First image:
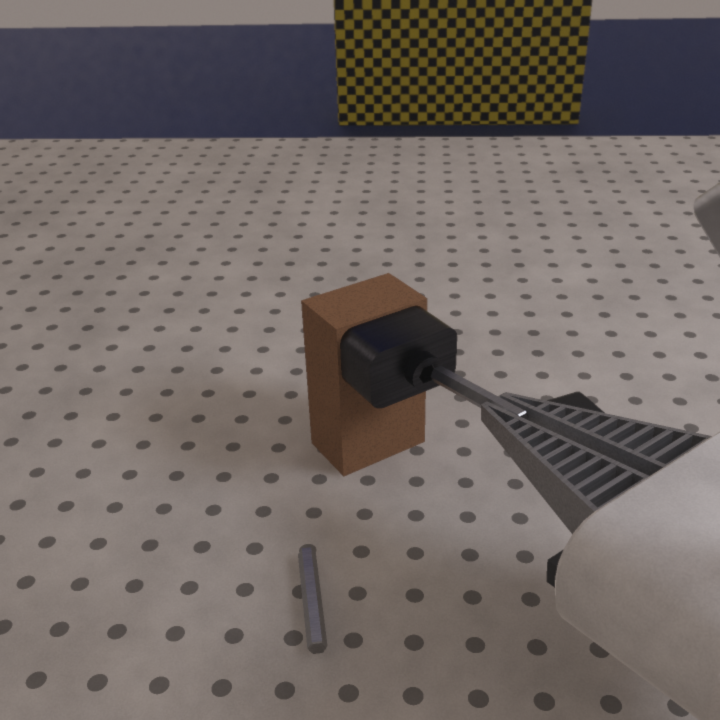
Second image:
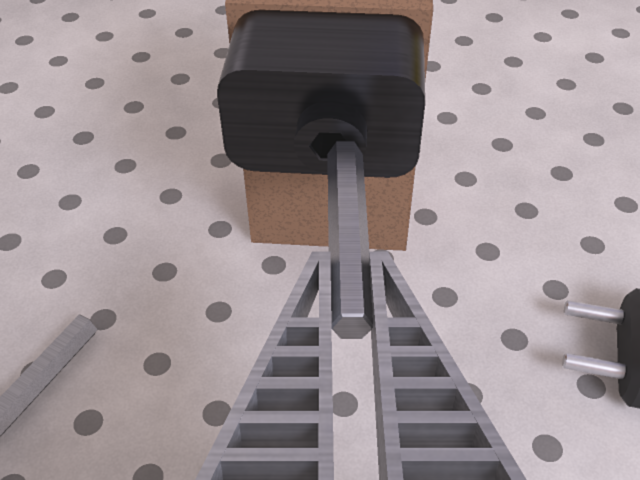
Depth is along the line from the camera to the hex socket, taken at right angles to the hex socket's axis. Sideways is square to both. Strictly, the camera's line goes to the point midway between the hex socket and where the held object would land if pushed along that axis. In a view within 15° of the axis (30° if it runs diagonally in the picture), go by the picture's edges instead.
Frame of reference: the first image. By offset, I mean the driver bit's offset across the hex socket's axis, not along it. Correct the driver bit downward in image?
Yes

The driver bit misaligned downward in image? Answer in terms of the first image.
No

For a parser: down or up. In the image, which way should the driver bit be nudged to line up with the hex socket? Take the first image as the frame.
down

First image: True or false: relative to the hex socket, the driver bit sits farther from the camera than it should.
True

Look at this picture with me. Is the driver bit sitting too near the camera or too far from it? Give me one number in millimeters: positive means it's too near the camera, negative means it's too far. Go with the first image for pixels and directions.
-2 mm

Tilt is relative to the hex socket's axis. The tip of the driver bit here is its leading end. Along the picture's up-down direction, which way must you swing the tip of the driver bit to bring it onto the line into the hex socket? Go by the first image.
Upward

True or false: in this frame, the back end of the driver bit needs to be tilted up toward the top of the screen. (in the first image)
False

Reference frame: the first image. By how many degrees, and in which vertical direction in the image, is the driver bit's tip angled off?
6° down
